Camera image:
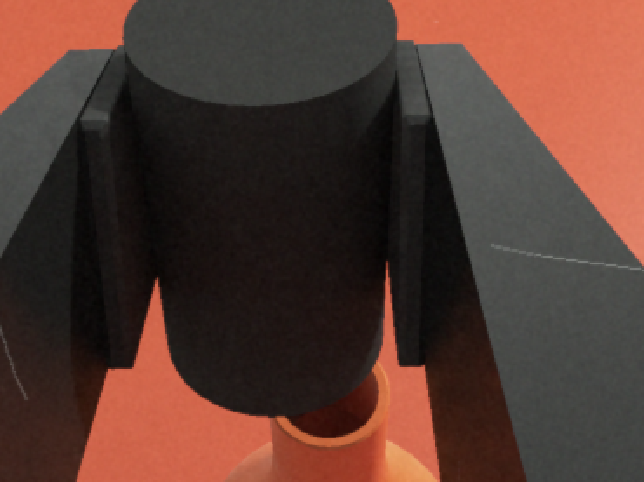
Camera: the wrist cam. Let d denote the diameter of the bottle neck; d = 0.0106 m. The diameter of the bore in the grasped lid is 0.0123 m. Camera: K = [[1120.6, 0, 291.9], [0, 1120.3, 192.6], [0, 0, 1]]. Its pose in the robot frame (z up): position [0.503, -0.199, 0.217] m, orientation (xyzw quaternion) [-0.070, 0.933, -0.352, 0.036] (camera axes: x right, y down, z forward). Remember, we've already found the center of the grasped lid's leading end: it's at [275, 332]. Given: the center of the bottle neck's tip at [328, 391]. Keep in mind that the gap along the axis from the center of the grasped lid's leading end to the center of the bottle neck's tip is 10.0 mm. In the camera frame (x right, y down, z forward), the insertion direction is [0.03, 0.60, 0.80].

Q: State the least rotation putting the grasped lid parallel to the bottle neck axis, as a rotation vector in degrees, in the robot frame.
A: [-11, -1, 0]
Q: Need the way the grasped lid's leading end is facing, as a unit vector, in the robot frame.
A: [-0.02, 0.12, -0.99]
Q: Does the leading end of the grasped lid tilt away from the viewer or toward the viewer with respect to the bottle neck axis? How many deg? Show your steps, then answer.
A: Leading end at [275, 332]
20 mm back along its center line: [265, 131]
If it were straight, that would be at [261, 175]
The difference has a component of 47.0 px away from the viewer
At about 11.84 px/mm, that's 47.0 / 11.84 = 4.0 mm
Its rear end leans asin(4.0 / 20) = 12° that way, so its leading end points toward the viewer
=> 12° toward
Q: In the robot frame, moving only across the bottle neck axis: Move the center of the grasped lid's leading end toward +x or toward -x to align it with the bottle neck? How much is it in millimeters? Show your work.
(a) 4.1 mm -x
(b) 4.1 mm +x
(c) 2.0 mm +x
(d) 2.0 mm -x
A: Move to the right ≈ 4.1 mm, along [-0.98, -0.19, 0.02]
Move away from the viewer ≈ -0.3 mm, along [0.19, -0.98, 0.08]
x: 4.1 × -0.98 + -0.3 × 0.19 = -4.1 mm
=> a
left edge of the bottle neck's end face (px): [266, 394]
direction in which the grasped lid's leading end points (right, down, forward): [0.02, 0.75, 0.66]
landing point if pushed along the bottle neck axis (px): [280, 391]
